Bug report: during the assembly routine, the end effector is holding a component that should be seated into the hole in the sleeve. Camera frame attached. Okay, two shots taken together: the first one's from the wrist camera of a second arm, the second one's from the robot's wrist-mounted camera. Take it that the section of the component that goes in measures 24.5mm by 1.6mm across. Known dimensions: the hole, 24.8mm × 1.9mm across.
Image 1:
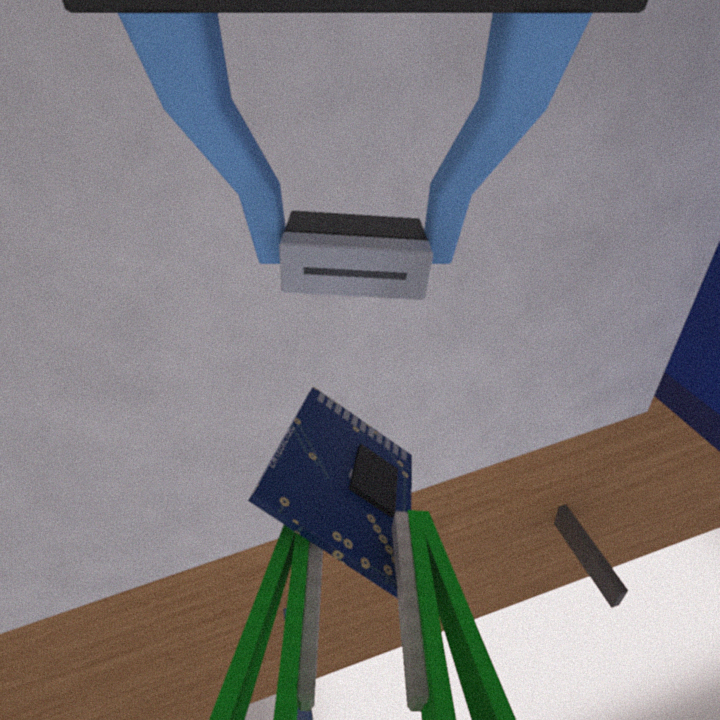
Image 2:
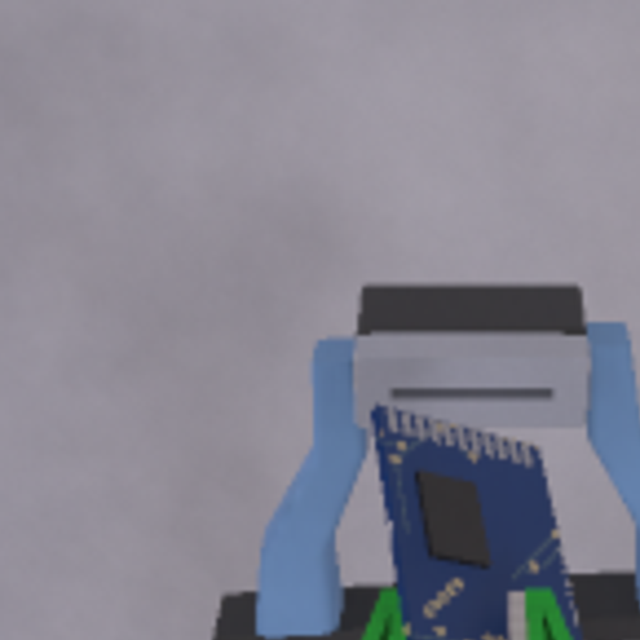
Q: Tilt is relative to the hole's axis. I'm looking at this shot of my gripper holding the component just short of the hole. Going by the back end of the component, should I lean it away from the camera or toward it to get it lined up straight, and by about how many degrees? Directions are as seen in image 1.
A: Away from the camera, 18.2°
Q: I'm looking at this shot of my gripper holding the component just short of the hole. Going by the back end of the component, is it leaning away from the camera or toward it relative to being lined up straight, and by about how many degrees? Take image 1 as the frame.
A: Toward the camera, 18.2°
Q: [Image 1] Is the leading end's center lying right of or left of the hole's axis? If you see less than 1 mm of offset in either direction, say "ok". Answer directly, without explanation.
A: ok
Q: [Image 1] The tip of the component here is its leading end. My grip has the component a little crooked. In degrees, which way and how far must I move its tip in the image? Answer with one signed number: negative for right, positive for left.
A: 7.3°
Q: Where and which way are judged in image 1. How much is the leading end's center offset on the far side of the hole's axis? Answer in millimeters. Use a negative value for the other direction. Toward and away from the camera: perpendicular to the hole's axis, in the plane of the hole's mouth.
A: +17
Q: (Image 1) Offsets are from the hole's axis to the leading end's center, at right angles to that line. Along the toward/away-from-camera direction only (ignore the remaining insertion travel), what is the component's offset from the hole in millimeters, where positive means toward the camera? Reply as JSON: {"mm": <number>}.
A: {"mm": -17}
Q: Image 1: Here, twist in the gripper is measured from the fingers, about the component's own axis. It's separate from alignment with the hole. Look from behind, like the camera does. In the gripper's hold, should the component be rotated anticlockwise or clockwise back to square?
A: It should be rotated anticlockwise by 31.8 degrees.
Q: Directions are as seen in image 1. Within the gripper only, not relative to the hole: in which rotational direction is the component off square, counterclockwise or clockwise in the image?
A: Clockwise
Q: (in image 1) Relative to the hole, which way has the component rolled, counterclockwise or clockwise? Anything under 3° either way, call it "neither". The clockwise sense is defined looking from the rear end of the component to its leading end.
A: Clockwise
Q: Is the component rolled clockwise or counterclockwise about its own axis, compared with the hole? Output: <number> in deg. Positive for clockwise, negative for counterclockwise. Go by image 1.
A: +30.4
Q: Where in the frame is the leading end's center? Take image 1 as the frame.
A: [361, 423]
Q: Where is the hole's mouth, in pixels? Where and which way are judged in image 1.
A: [355, 273]
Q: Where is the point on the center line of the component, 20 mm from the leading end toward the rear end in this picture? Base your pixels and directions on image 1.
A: [346, 483]
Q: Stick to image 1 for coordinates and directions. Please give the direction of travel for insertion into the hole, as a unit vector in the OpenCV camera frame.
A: [-0.01, -0.61, 0.79]
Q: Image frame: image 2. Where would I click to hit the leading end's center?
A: [456, 428]
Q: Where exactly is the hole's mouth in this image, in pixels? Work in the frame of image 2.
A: [471, 393]
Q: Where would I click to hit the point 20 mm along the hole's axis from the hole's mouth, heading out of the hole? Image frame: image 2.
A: [472, 472]
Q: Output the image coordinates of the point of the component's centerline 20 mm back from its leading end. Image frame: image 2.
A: [482, 558]
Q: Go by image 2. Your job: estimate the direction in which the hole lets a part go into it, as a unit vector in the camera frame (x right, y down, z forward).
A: [0.00, -0.69, 0.73]
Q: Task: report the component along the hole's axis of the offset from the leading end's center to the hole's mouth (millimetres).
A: 33
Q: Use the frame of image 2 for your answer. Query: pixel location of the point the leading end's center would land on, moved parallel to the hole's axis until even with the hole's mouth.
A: [458, 299]
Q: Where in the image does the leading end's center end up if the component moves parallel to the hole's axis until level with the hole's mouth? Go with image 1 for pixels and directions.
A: [358, 331]
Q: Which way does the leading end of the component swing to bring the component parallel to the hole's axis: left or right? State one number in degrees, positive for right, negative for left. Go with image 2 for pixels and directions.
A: +8.9
